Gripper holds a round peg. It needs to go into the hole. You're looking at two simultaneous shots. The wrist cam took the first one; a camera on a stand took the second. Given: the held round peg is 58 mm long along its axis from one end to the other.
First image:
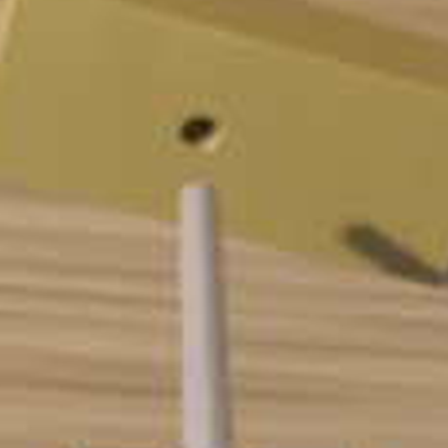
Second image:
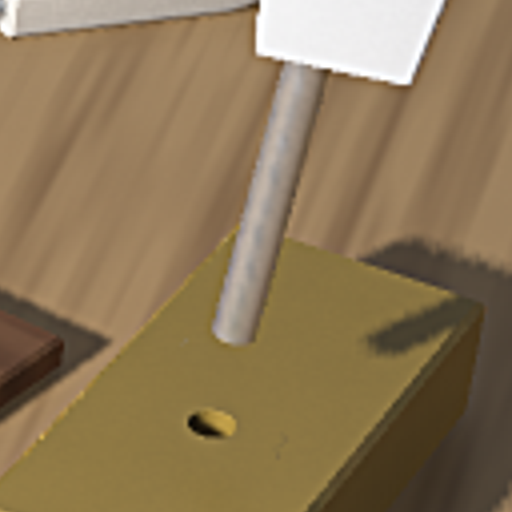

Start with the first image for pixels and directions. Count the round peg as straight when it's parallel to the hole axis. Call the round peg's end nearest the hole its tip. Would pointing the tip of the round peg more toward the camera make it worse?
Yes
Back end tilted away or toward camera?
away
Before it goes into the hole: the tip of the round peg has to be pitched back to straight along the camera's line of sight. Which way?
Away from the lens
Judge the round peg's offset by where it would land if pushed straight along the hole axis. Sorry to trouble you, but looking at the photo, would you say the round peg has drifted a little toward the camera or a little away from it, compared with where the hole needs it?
away
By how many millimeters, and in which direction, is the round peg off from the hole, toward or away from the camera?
0.8 mm away from the camera
